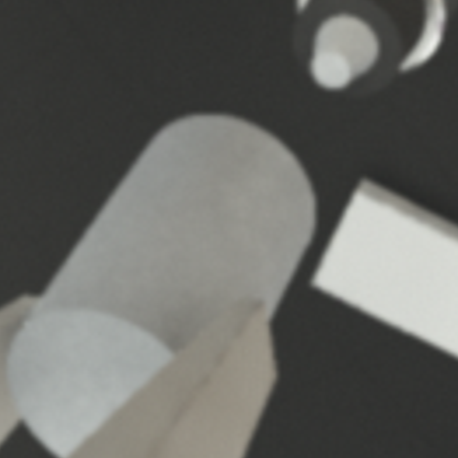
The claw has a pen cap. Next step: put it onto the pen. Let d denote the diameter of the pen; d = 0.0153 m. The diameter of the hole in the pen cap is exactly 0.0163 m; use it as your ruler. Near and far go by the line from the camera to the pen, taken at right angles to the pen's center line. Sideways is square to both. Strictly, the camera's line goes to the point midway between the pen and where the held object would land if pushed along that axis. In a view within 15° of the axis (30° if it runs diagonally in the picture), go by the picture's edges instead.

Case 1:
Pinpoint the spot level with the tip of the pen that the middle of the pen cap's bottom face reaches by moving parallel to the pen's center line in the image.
(307, 68)

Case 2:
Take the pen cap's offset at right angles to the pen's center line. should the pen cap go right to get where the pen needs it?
yes

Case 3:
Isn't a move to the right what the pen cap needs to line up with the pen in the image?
Yes

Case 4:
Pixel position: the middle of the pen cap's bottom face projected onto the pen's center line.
(253, 198)

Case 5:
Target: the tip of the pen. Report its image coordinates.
(331, 70)

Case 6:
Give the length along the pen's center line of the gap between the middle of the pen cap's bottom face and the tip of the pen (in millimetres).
28.1

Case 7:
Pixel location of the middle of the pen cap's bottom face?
(227, 196)

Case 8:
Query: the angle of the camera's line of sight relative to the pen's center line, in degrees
33

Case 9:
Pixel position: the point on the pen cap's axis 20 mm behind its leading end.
(157, 312)
